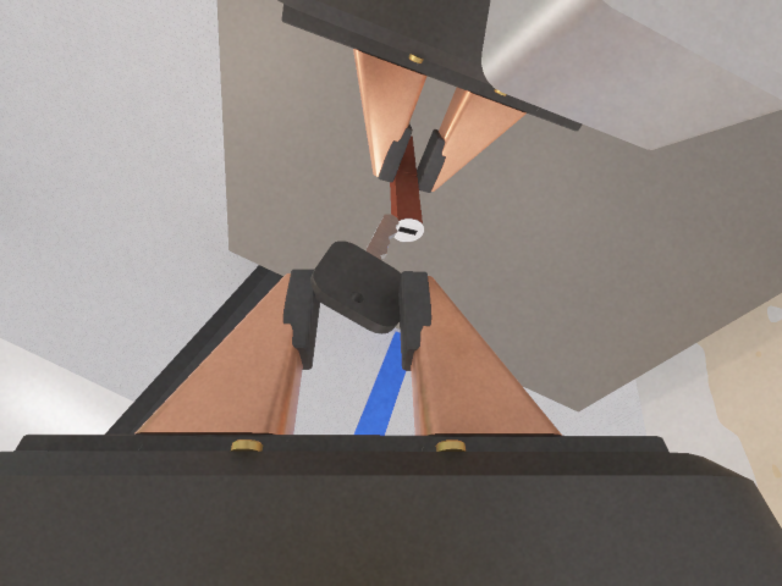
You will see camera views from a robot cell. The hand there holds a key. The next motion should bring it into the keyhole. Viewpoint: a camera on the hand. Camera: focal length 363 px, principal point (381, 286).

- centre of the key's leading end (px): (392, 218)
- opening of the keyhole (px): (407, 230)
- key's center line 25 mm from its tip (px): (379, 248)
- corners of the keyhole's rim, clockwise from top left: (400, 226), (418, 230), (415, 235), (397, 231)
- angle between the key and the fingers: 20°
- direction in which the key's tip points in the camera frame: [0.22, -0.56, 0.80]
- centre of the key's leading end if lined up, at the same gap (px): (407, 233)
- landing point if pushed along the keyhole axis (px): (392, 216)

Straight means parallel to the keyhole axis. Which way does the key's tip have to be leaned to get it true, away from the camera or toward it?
Toward

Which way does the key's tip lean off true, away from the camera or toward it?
Away

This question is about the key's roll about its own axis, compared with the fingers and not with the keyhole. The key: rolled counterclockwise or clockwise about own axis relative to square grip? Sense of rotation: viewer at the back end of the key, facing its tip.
clockwise

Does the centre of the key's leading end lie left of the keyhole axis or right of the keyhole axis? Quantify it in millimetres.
5.7 mm left

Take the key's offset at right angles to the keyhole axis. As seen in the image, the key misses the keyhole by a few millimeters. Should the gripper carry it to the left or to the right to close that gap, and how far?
To the right, 5.7 mm

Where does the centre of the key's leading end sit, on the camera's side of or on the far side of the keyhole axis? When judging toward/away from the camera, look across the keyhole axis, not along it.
camera's side

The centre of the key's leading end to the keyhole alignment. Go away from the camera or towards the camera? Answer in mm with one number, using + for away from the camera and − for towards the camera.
+9.0

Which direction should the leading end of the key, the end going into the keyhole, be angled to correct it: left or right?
left

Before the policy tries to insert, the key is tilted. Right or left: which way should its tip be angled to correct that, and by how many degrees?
Left, 12 degrees

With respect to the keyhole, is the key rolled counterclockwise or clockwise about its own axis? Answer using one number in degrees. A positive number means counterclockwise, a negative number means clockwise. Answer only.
-7
